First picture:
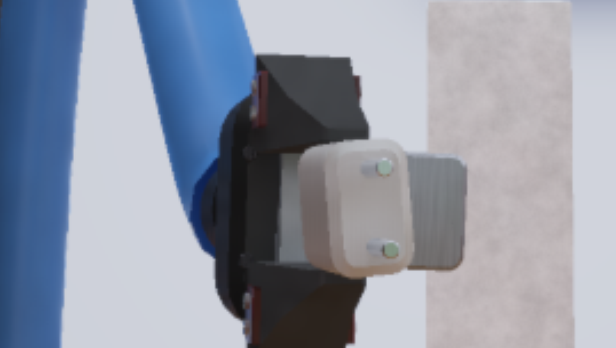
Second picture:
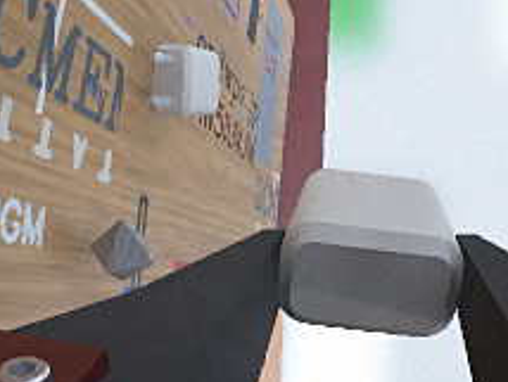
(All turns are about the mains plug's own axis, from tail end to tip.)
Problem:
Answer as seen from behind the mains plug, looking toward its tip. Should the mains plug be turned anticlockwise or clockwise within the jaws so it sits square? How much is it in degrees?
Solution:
anticlockwise, 6°

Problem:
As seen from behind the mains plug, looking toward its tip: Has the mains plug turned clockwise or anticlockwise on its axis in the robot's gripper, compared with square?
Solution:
clockwise

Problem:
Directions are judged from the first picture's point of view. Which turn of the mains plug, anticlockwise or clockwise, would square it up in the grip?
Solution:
clockwise

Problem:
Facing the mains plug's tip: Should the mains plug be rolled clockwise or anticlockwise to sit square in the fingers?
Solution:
clockwise

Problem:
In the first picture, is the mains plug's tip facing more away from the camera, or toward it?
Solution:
toward
